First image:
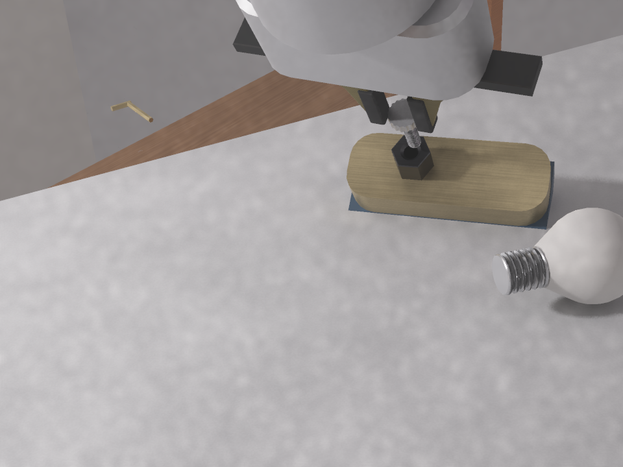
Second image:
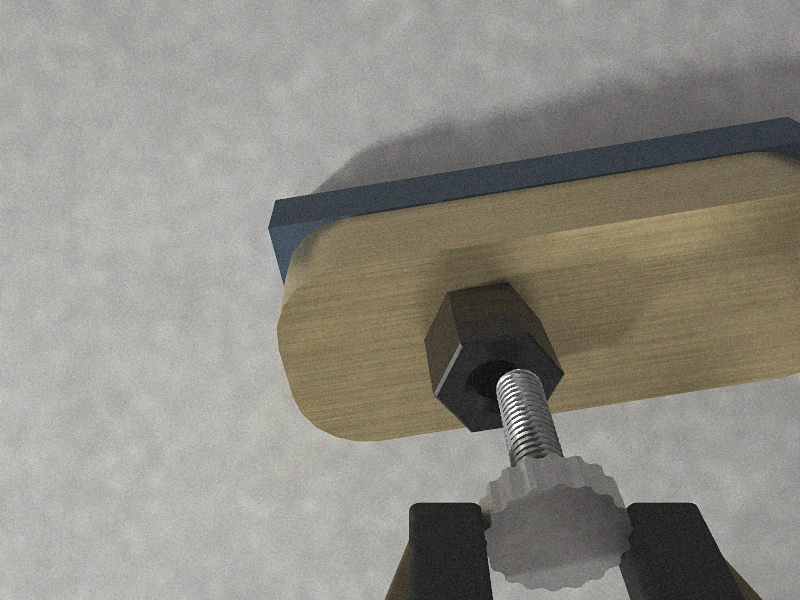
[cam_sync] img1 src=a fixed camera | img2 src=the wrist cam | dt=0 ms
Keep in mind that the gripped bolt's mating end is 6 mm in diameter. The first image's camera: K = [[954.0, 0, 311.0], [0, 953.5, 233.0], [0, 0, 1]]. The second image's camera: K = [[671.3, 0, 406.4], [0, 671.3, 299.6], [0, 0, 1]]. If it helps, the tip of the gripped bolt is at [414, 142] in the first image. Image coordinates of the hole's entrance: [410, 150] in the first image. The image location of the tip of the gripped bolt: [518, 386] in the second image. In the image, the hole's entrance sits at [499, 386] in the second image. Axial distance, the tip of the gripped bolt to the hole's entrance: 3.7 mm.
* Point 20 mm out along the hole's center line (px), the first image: [404, 130]
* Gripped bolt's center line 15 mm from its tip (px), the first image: [408, 125]
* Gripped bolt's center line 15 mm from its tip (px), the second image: [538, 466]
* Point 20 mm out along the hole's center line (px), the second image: [533, 497]
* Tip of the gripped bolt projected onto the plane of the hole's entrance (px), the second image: [512, 369]
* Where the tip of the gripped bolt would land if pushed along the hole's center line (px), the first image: [415, 146]
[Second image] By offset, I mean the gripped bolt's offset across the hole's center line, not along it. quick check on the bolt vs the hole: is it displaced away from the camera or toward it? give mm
toward the camera, 2.0 mm
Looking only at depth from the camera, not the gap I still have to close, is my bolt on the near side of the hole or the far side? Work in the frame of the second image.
It's on the near side.
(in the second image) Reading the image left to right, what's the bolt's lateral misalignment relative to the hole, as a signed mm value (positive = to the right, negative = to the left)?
+2.4 mm
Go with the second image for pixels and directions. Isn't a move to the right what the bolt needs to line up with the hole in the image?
No
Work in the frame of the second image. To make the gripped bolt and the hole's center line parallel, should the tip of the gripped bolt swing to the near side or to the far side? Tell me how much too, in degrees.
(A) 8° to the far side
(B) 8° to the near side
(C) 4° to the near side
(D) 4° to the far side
C
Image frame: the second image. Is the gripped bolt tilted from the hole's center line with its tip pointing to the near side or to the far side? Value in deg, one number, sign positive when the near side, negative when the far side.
-4
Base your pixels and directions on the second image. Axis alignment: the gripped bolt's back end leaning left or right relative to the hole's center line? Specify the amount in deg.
3° left
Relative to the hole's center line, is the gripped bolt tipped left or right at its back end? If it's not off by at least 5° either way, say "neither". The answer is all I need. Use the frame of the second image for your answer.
neither
